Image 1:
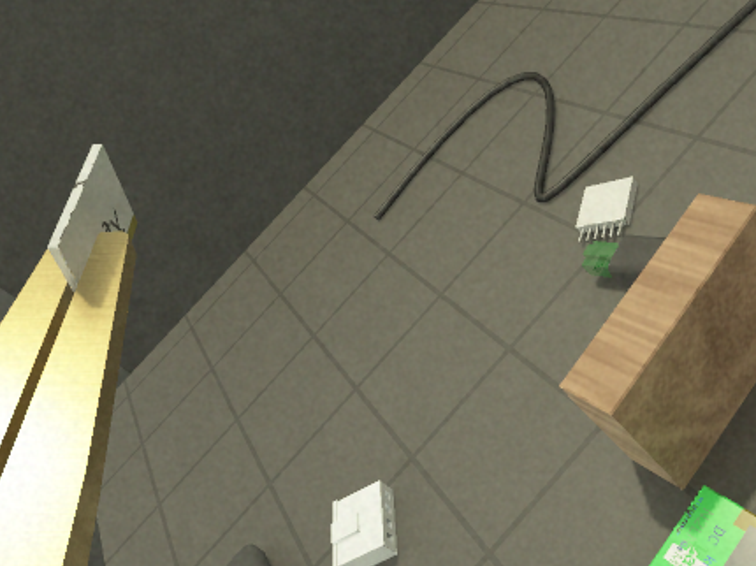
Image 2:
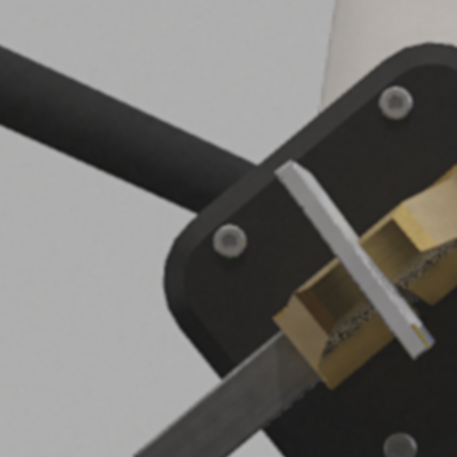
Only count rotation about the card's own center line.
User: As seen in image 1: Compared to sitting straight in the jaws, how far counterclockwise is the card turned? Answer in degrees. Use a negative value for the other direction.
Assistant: 3.1

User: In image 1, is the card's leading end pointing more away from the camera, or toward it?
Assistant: away

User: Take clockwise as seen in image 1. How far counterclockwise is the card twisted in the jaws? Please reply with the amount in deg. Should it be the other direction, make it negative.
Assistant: 3.1
